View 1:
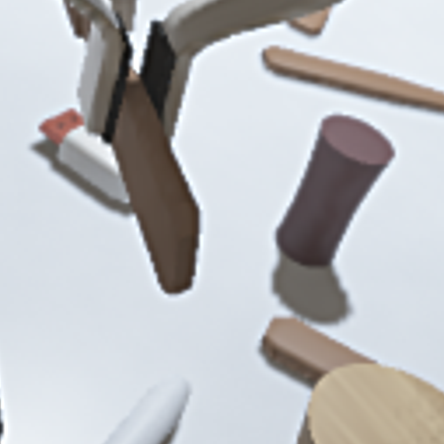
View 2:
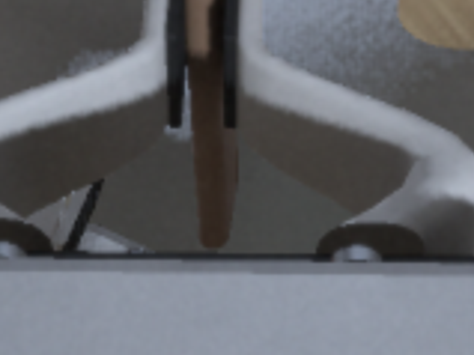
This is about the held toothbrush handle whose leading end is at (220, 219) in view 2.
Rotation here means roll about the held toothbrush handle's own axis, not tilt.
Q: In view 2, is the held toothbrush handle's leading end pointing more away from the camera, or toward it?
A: Away
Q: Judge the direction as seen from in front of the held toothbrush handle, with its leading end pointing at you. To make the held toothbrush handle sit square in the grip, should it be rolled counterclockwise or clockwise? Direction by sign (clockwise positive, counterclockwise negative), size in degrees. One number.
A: +7
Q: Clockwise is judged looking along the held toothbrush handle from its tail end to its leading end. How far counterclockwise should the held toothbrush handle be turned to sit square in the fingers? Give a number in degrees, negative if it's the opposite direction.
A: +7
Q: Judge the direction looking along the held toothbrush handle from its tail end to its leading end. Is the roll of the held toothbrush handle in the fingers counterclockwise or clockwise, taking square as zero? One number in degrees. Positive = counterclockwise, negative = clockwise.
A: -7
